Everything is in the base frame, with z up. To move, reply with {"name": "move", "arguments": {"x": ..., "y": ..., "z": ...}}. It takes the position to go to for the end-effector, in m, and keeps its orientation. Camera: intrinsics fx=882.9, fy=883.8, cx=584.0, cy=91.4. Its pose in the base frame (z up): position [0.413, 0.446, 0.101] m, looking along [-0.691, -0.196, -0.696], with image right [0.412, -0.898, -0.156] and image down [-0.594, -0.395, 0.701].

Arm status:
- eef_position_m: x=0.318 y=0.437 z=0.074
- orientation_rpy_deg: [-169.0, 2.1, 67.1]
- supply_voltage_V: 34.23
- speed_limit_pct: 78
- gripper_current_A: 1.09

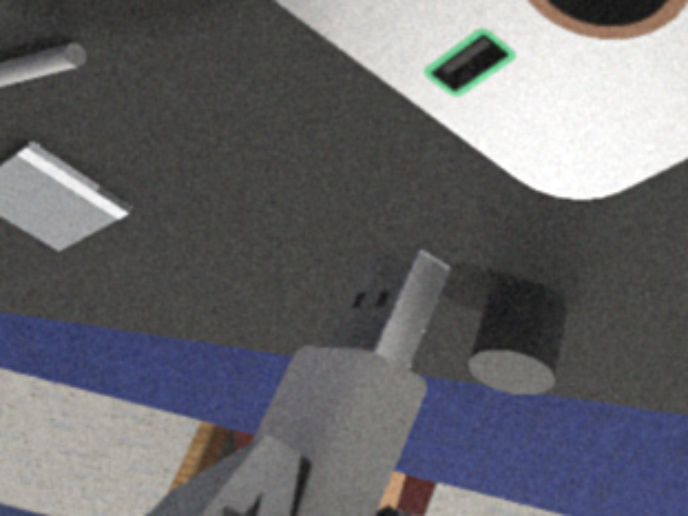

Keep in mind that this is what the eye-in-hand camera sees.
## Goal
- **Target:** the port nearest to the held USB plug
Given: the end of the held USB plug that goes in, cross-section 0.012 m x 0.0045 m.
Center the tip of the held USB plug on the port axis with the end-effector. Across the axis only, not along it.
{"name": "move", "arguments": {"x": 0.317, "y": 0.438, "z": 0.074}}
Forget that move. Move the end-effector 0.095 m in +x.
{"name": "move", "arguments": {"x": 0.413, "y": 0.437, "z": 0.074}}
